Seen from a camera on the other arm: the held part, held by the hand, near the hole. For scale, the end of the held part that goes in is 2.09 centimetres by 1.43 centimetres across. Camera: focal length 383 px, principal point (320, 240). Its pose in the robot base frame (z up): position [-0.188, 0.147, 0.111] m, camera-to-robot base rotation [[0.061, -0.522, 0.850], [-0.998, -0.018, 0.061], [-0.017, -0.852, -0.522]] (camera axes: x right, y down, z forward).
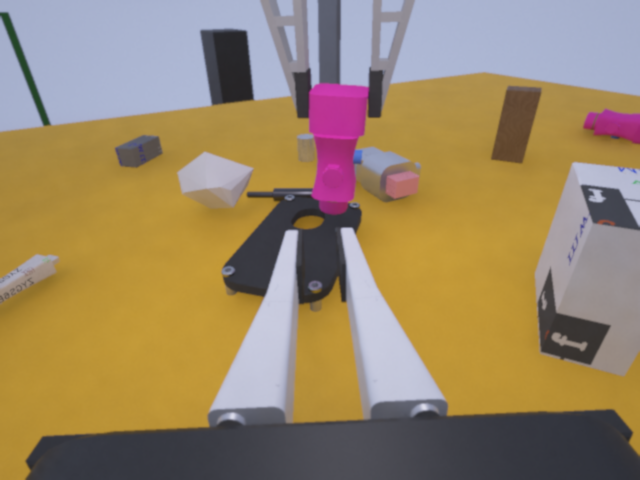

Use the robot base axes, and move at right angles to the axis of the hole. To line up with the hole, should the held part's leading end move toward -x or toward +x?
+x
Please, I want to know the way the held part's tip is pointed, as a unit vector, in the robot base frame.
[0.01, 0.05, -1.00]
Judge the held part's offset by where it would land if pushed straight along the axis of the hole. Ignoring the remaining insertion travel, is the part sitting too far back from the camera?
No.
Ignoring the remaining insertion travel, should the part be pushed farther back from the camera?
Yes.
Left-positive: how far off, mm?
-14 mm
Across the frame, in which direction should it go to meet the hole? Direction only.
left
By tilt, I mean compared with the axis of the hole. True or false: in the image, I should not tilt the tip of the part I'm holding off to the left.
True
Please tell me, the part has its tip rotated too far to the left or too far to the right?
Too far to the left.
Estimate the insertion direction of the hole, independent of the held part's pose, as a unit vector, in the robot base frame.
[0.00, 0.00, -1.00]
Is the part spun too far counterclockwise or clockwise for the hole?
Counterclockwise
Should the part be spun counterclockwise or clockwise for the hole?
Clockwise
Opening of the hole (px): (308, 218)
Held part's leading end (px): (333, 205)
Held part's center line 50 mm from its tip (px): (339, 106)
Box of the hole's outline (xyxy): [291, 208, 325, 228]
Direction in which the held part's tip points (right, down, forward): [-0.03, 0.84, 0.54]
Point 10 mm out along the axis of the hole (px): (308, 201)
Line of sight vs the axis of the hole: 62°
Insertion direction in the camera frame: [0.02, 0.85, 0.52]
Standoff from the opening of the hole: 11 mm
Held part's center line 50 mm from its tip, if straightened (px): (334, 105)
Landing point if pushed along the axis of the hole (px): (333, 223)
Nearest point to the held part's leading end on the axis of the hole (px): (308, 200)
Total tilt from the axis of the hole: 3°
